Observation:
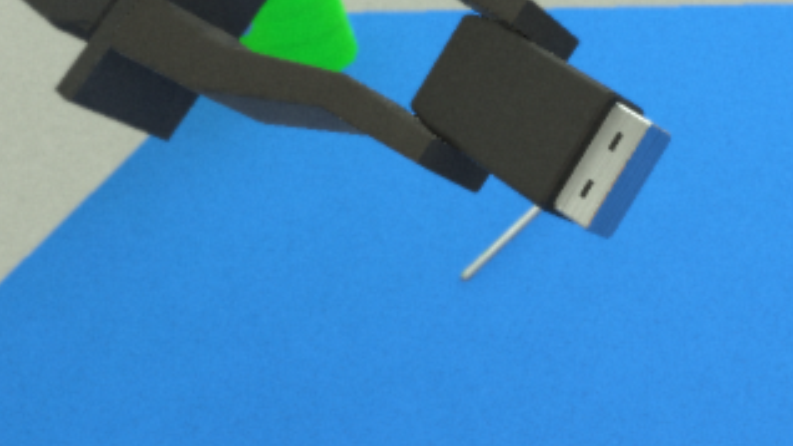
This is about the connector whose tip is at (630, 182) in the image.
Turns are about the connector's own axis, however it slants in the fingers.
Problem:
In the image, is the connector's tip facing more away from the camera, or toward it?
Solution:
Toward

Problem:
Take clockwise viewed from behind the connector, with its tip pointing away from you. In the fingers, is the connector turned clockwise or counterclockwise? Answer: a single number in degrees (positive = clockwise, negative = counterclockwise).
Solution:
4
